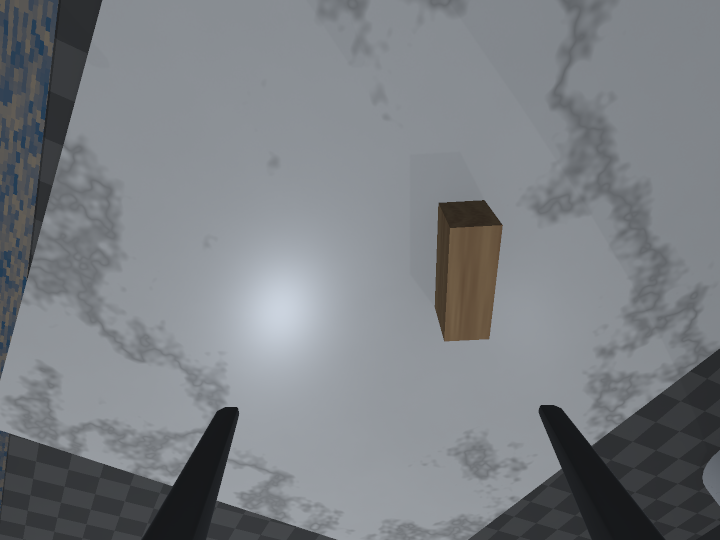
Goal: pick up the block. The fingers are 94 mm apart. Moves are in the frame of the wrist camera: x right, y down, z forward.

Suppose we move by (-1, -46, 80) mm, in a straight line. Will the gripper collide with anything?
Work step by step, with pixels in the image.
Path of the gripper's tip: (389, 409) to (376, 265)
Height above the table: 110 mm to 18 mm
After 80 mm, a finger hits the block at (486, 280).
Answer: Yes.

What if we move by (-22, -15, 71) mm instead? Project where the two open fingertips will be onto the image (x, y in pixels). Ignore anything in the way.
(233, 331) and (430, 330)

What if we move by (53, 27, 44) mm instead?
(397, 440) and (622, 438)

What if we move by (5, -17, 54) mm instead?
(285, 331) and (499, 330)
